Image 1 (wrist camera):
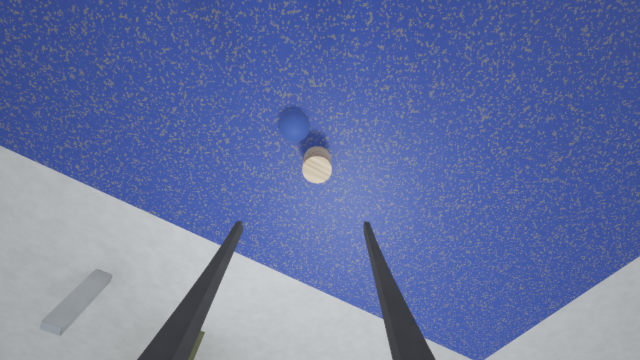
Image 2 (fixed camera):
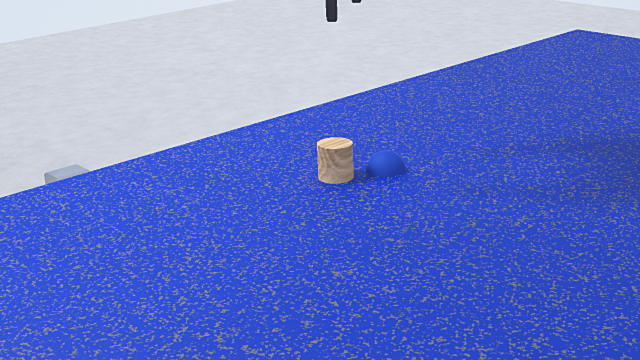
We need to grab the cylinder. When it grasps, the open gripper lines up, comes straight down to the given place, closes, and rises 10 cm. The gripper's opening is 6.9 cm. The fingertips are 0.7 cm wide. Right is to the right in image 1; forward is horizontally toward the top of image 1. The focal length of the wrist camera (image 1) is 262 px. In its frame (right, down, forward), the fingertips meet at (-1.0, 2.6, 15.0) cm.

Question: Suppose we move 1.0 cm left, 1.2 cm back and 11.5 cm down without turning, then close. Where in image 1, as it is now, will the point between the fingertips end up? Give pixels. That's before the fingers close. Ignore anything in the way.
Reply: (300, 166)

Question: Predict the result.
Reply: It's held firmly, and lifts cleanly.

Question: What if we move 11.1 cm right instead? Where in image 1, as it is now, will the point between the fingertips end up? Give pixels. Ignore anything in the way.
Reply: (499, 226)

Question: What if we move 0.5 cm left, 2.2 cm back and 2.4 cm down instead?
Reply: (298, 231)

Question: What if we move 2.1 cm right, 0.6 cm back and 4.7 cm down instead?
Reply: (335, 195)

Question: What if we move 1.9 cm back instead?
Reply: (304, 251)
